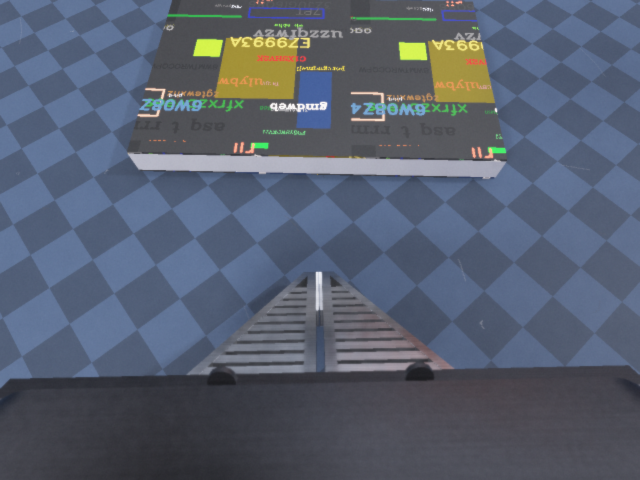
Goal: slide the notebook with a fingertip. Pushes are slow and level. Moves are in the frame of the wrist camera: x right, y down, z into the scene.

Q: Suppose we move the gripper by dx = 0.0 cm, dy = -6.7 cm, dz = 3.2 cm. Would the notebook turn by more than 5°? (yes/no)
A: no
